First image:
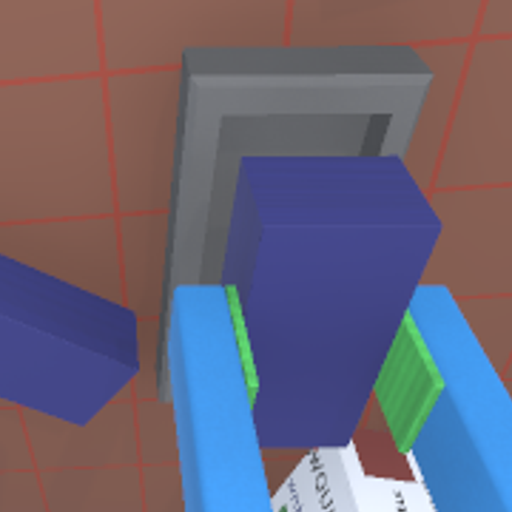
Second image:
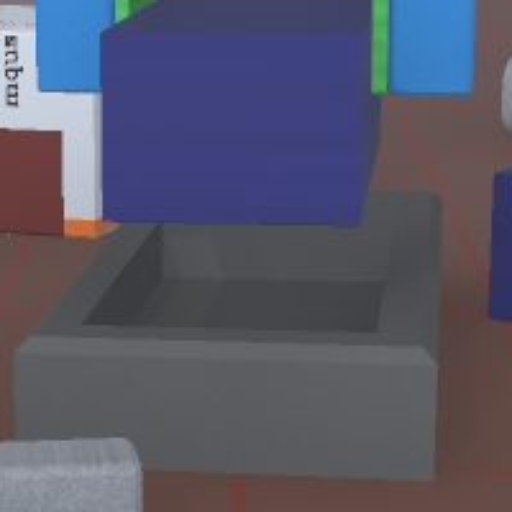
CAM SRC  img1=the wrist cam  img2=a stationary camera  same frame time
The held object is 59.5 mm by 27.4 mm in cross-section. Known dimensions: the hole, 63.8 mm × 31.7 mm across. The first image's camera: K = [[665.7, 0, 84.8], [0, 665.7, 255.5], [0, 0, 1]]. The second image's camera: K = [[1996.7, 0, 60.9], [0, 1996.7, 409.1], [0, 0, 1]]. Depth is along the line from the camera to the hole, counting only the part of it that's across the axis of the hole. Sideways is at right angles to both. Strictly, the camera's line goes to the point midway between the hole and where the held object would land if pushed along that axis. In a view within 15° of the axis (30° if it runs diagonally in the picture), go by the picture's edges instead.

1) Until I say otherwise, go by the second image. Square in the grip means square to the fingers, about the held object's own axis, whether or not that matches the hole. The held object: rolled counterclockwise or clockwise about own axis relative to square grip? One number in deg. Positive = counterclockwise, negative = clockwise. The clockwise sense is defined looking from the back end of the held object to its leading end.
0
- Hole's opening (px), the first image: [276, 245]
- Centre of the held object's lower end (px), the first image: [287, 279]
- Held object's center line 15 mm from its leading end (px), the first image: [305, 334]
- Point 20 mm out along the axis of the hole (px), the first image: [298, 311]
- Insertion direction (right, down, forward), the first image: [0.01, -0.65, 0.76]
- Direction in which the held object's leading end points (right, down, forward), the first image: [0.01, -0.65, 0.76]
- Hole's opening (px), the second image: [255, 267]
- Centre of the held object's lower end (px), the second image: [255, 178]
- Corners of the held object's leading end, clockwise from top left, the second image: [175, 140], [380, 142], [360, 226], [102, 222]
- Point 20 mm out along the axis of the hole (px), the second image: [256, 102]
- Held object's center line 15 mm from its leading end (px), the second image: [257, 52]
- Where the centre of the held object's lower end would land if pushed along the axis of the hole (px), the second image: [255, 267]
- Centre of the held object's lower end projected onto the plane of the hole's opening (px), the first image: [276, 245]
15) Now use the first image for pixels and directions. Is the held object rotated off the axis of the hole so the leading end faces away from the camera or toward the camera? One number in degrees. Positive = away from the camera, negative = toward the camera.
0
